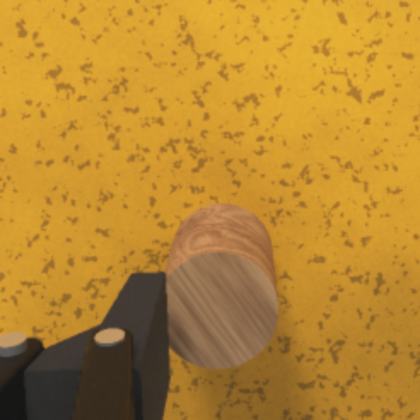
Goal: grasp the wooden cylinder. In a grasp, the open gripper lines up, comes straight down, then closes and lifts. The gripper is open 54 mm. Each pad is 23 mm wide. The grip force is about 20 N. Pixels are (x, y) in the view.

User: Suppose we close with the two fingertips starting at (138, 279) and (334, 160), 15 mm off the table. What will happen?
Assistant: It's held firmly, and lifts cleanly.
